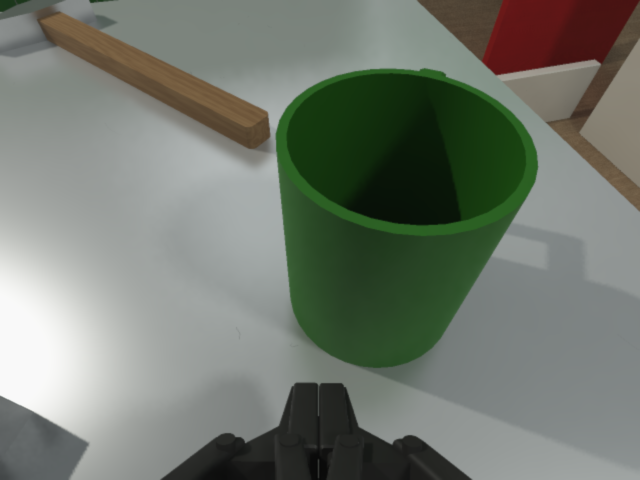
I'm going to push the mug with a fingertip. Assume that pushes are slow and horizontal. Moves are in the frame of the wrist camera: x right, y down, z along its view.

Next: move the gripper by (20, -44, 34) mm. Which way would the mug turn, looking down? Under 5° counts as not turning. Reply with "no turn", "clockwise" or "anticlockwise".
no turn

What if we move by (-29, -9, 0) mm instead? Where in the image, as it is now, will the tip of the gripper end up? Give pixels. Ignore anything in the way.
(227, 385)

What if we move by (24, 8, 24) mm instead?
(382, 406)

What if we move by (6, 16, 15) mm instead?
(336, 439)

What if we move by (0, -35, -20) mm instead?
(318, 318)

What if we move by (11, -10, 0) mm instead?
(352, 381)

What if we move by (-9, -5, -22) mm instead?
(283, 431)
